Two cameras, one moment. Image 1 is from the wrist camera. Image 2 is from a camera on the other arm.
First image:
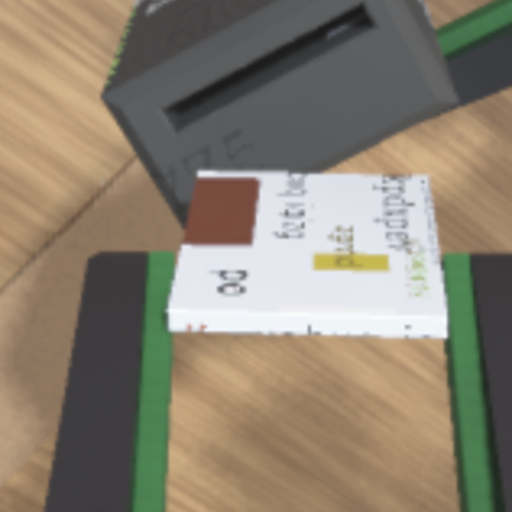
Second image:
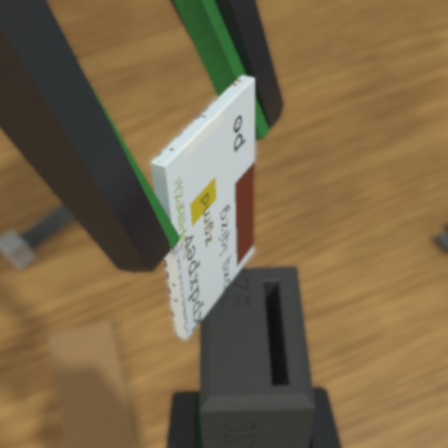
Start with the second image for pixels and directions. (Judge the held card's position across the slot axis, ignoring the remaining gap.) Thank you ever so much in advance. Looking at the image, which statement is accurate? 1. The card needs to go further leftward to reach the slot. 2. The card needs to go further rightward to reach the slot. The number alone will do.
2
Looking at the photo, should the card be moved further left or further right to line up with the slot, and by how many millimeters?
Further right, 10.5 mm
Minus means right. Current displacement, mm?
10.5 mm
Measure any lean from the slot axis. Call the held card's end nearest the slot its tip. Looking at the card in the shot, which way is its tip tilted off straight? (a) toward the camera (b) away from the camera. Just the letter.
a
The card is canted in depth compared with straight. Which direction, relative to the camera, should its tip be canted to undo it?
Away from the camera
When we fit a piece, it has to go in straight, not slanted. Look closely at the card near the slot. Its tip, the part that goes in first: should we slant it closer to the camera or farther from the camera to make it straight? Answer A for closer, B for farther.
B
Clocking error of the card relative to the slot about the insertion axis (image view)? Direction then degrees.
CW 30 deg
